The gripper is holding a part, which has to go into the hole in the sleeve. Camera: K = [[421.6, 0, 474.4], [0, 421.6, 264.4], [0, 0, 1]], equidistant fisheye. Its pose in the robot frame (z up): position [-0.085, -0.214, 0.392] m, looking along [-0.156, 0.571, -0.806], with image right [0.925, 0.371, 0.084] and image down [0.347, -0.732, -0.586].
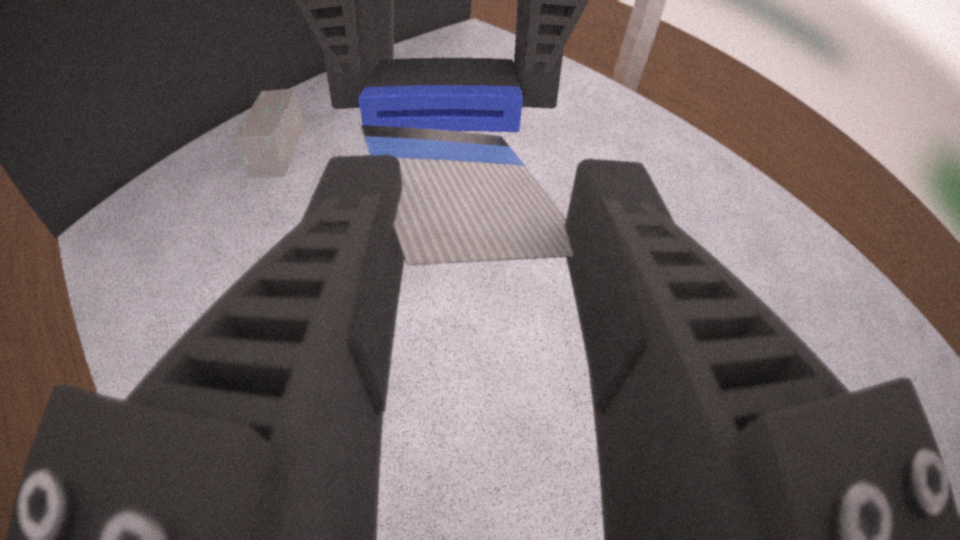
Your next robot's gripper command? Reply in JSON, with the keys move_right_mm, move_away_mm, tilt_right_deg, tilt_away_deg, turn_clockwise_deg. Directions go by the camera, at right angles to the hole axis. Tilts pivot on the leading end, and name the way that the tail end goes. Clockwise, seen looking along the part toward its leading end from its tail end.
{"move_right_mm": 0.4, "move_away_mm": 5.2, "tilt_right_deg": -20, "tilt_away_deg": 2, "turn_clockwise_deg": -16}

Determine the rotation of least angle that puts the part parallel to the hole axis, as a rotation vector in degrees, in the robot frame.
[1, -2, -20]

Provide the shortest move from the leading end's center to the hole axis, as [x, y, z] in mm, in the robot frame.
[0.2, -0.6, -5.2]

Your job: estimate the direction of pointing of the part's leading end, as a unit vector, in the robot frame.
[-0.67, 0.74, -0.11]

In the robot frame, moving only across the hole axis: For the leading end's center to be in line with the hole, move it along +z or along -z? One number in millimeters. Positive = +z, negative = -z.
-5.2

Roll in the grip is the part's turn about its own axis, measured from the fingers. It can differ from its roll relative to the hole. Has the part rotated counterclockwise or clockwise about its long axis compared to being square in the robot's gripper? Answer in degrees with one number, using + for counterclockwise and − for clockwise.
-17

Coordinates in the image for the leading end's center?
(435, 130)

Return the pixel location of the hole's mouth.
(440, 113)

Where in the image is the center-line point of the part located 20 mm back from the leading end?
(477, 201)

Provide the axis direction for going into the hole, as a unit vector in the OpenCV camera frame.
[-0.01, -0.73, 0.68]

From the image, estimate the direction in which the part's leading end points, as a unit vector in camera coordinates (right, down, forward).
[-0.35, -0.71, 0.61]

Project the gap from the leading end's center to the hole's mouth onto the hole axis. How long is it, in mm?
16.9 mm

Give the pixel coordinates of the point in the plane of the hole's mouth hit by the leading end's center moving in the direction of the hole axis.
(441, 91)
